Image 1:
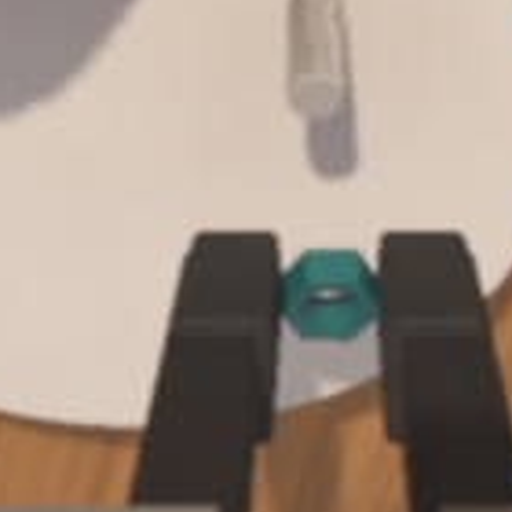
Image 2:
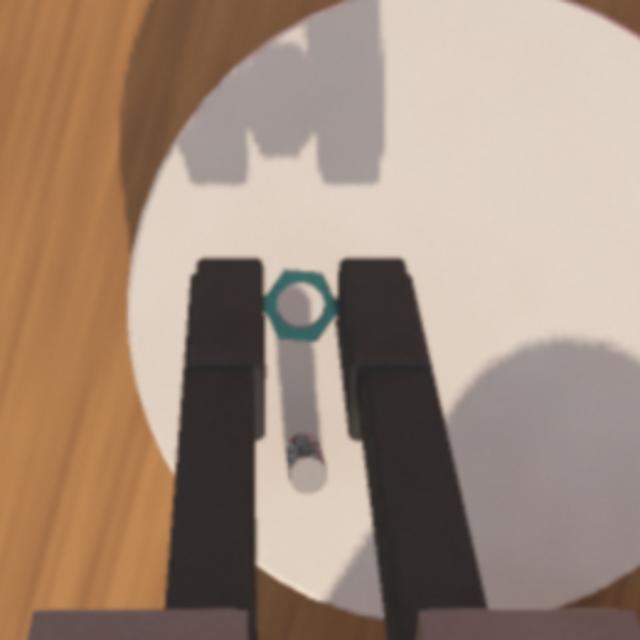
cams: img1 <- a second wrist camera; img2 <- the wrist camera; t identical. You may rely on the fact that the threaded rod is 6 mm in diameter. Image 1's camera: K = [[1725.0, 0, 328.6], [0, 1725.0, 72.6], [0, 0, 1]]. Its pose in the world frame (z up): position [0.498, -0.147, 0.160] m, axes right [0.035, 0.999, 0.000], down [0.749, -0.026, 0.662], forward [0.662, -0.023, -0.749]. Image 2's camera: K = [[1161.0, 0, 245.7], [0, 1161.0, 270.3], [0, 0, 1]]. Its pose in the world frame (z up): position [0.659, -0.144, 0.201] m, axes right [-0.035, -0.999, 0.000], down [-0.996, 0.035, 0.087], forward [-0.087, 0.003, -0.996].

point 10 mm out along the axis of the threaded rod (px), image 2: (312, 495)
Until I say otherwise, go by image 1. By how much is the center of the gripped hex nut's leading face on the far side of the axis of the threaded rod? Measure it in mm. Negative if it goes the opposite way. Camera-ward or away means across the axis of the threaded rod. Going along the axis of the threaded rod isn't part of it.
25.5
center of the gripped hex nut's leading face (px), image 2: (300, 303)
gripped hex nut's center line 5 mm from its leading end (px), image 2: (300, 306)
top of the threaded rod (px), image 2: (308, 476)
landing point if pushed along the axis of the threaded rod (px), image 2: (300, 302)
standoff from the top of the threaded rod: 0.4 mm
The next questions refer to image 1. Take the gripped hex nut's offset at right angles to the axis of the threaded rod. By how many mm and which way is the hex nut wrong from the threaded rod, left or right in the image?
1.4 mm right
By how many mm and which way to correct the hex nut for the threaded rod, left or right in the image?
1.4 mm left
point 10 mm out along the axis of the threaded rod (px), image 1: (314, 170)
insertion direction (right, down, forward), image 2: [0.00, -0.09, 1.00]
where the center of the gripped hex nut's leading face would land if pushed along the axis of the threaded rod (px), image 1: (328, 272)
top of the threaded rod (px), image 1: (315, 99)
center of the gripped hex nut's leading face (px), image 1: (328, 275)
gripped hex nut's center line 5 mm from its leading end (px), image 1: (330, 311)
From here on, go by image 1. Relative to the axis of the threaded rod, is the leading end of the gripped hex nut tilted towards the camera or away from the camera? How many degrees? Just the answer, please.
towards, 1°
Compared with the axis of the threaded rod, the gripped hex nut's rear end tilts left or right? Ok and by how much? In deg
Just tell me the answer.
right, 3°
